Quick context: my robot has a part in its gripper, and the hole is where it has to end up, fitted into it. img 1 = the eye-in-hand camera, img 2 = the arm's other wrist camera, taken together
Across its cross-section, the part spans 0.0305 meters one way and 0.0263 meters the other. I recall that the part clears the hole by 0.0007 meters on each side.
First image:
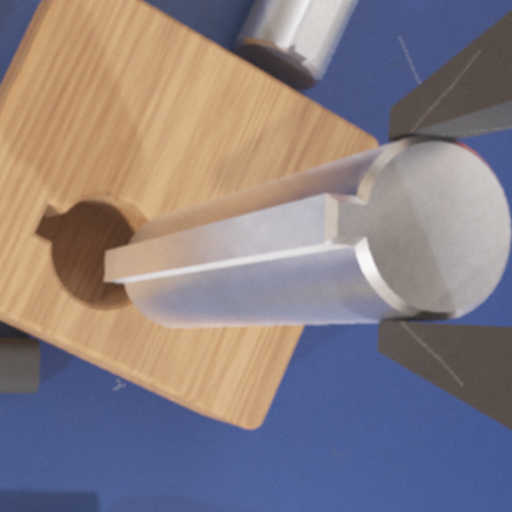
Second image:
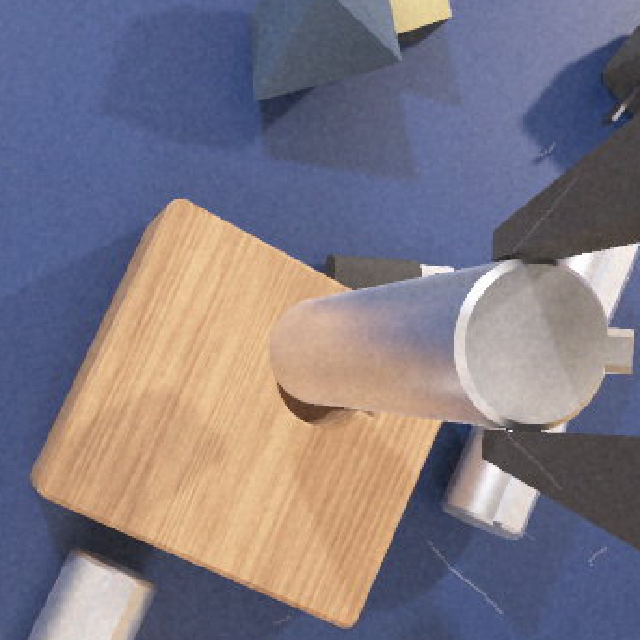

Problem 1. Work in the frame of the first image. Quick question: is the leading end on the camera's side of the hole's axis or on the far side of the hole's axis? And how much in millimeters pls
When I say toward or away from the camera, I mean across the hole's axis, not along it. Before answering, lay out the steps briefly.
The first image: leading end at [174, 271], hole at [106, 250]
The second image: leading end at [318, 351], hole at [325, 375]
Let g be the gap along the axis, d the offset away from the first image's camera, and s the offset downward in the first image
s ≈ 6.2 mm
In the first image it looks 15.2 mm out along the axis: 0.29 g + 0.96 d - 0.04 s = 15.2
In the second image it looks -1.4 mm out along the axis: 0.36 g - 0.93 d + 0.01 s = -1.4
Solving: g = 21.1 mm, d = 9.7 mm
=> 9.7 mm to the far side
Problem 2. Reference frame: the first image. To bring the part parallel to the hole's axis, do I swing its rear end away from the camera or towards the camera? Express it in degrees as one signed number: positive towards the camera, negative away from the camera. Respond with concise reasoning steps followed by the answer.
If it were straight, the part would be seen about 20° from end-on
It's seen about 22° from end-on
Its rear end leans 22 - 20 = 2° away from the camera, so its leading end points towards the camera
=> 2
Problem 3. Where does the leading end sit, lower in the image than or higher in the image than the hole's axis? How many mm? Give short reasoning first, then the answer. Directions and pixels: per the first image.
Leading end at [174, 271], hole at [106, 250]
Gap along the axis ≈ 21.3 mm
Pushed straight in, it lands at [145, 272]
Its miss has a component of 24.8 px down in the image
Scale that way ≈ 4.01 px/mm
Offset = 24.8 / 4.01 = 6.2 mm
=> 6.2 mm lower
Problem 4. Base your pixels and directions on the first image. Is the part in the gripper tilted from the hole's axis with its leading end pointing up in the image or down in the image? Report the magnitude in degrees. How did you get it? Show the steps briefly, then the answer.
Leading end at [174, 271]
50 mm back along its center line: [274, 254]
If it were straight, that would be at [268, 267]
The difference has a component of 12.1 px up in the image
At about 5.4 px/mm, that's 12.1 / 5.4 = 2.2 mm
Its rear end leans asin(2.2 / 50) = 3° that way, so its leading end points down in the image
=> 3° down
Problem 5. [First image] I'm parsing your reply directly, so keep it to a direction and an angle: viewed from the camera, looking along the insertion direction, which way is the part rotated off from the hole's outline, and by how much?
counterclockwise 22°
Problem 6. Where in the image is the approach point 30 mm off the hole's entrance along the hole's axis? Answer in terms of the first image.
[144, 246]
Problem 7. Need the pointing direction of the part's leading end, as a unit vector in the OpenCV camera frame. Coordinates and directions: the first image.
[-0.32, 0.02, 0.95]
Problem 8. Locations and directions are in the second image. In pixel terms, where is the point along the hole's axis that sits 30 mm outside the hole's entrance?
[370, 371]
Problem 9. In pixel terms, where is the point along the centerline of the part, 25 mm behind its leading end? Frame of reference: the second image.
[354, 350]
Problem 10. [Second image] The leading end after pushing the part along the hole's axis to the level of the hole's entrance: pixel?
[290, 355]
